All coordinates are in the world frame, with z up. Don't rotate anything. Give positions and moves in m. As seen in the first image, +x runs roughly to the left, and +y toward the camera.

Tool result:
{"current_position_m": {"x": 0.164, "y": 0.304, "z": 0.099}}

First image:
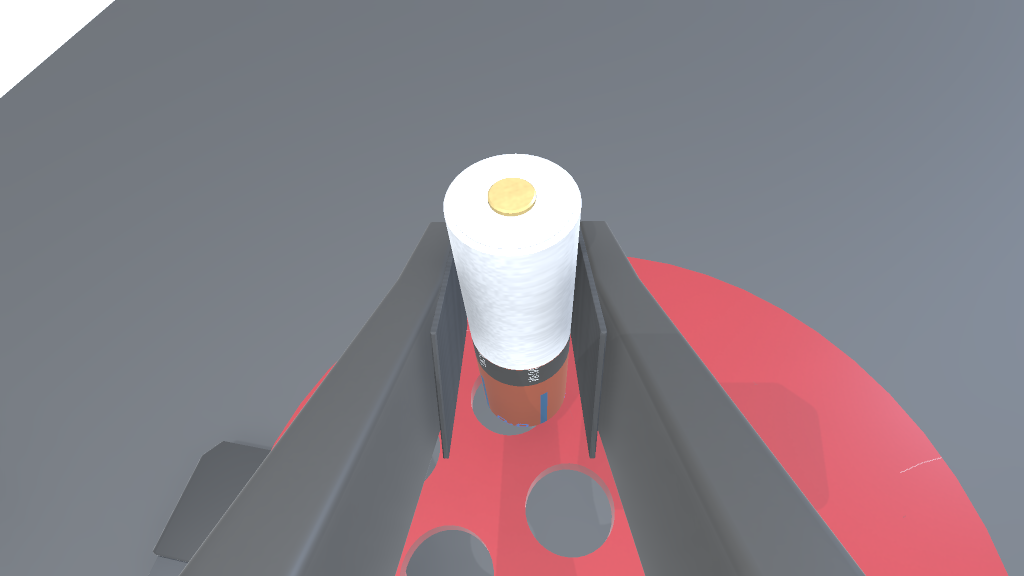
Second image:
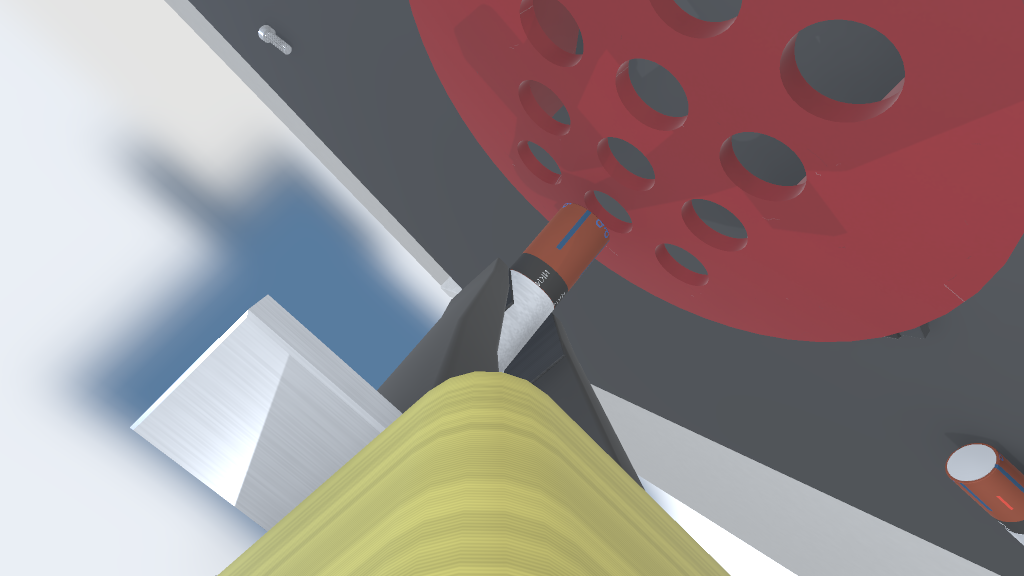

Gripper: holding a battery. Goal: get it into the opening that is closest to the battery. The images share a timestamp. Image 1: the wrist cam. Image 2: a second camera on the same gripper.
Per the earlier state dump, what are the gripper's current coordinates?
{"x": 0.164, "y": 0.304, "z": 0.099}
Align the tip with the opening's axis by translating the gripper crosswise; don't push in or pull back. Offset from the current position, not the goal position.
{"x": 0.004, "y": -0.002, "z": 0.000}
